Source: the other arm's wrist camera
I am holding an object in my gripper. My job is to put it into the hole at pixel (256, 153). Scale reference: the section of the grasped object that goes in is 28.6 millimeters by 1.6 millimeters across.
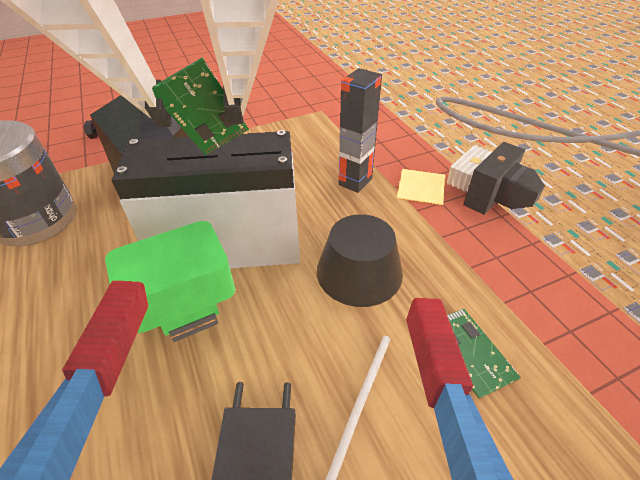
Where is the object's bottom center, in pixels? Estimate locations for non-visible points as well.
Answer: (227, 141)
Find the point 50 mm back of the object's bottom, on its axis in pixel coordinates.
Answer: (177, 75)
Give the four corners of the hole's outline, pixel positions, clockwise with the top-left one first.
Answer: (231, 154), (281, 151), (281, 153), (230, 156)
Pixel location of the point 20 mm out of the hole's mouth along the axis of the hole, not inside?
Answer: (251, 123)
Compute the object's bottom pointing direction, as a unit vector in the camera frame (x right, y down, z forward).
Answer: [0.26, 0.39, 0.88]
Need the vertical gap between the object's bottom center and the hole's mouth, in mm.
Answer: 11.5 mm
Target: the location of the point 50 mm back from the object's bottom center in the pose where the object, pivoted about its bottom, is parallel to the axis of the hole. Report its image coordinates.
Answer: (208, 50)
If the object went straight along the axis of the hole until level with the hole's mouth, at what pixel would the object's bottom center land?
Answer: (230, 158)
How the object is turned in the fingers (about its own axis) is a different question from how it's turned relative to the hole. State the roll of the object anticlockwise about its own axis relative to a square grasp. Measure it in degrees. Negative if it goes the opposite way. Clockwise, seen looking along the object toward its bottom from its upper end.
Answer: 20.3
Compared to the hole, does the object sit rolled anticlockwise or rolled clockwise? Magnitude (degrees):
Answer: anticlockwise, 18.1 degrees
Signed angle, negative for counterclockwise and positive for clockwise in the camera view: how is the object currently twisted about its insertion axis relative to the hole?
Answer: -18.1°
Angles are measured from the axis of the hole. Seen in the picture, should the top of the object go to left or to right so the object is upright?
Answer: right
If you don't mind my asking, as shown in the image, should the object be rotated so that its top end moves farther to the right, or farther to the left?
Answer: Its top end should move 18.3° farther to the right.
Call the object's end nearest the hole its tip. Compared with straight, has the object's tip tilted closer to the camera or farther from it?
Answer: Farther from the camera.
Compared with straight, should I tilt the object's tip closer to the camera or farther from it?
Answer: Closer to the camera.
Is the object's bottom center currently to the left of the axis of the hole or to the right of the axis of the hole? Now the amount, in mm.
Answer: left, 15.2 mm
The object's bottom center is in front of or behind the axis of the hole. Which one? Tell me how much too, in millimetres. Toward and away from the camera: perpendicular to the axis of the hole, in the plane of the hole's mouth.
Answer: in front, 1.6 mm
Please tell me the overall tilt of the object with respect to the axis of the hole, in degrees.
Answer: 24.7 degrees
